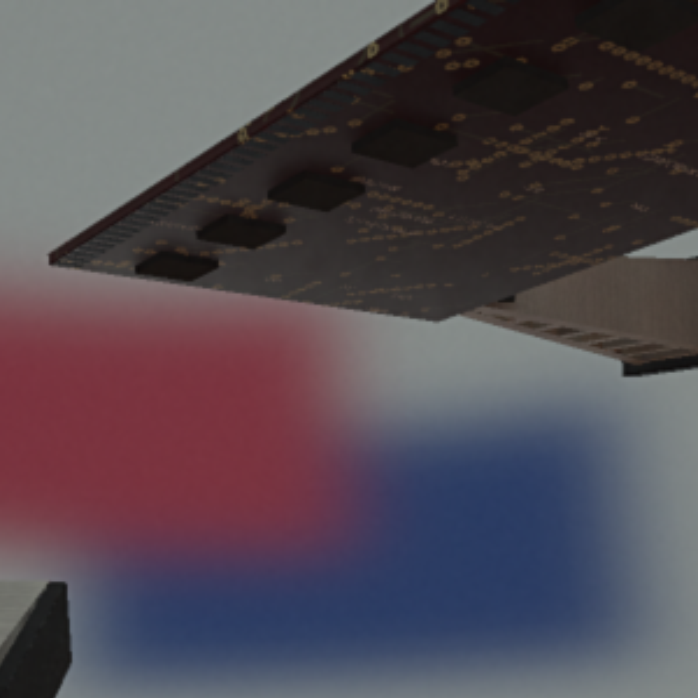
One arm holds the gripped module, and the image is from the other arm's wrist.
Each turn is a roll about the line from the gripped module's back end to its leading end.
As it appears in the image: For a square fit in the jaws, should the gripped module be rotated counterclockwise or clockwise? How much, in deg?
clockwise, 6.1°

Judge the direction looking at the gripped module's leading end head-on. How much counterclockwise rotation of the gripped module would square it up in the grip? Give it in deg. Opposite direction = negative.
-6.1
